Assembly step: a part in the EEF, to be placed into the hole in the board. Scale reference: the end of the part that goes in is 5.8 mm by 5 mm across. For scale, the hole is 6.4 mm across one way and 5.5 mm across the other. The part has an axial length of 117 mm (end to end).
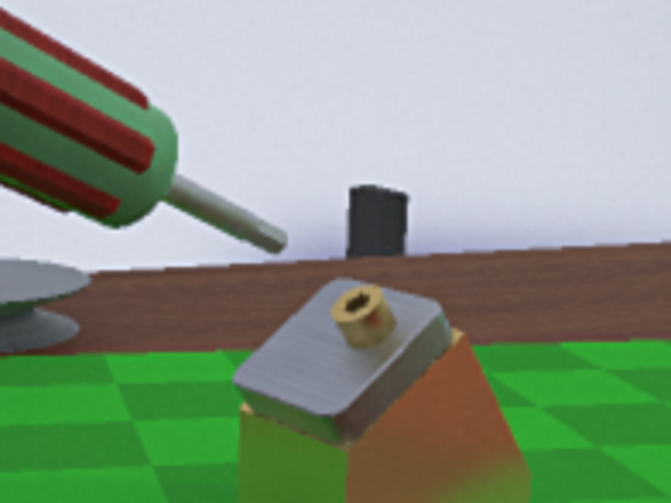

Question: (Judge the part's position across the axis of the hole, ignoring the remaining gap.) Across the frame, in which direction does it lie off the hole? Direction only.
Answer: left

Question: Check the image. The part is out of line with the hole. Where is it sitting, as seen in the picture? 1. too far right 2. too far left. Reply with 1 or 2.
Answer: 2

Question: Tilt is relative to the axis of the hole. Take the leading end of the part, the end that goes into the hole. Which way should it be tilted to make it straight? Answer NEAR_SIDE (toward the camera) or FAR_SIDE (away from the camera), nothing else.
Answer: NEAR_SIDE

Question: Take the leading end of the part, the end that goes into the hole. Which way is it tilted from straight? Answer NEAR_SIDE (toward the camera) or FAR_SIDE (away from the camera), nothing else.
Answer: FAR_SIDE

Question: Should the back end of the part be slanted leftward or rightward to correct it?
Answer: It should be slanted rightward.

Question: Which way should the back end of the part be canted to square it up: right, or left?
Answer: It should be canted right.

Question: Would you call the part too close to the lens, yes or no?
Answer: Yes

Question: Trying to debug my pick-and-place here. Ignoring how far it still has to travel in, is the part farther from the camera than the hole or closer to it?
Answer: Closer
